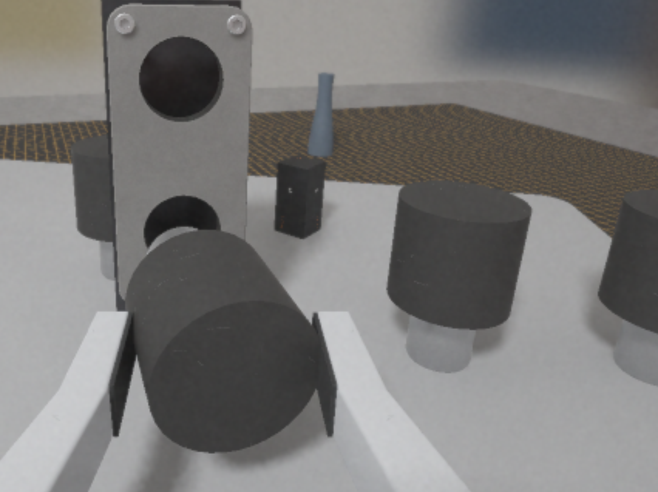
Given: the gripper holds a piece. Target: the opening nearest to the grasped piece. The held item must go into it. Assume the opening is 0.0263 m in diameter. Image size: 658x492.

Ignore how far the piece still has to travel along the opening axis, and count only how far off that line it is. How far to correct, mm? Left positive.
-3.2 mm
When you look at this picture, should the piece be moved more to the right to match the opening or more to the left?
right
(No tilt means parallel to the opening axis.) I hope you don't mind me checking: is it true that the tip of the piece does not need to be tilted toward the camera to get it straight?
Yes
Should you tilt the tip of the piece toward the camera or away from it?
away
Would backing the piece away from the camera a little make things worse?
Yes
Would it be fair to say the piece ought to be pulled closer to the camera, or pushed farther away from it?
pulled
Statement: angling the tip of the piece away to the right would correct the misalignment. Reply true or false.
true
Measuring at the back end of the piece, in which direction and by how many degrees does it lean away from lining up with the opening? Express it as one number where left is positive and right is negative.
-5.4°
